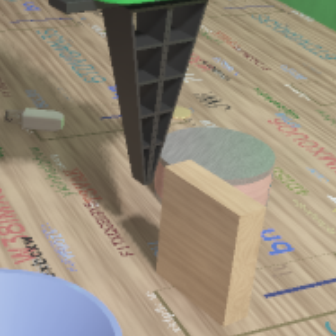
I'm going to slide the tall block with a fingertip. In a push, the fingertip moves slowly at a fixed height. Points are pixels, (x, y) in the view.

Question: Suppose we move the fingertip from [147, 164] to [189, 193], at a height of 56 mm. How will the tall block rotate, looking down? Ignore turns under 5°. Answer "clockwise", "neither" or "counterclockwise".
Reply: neither
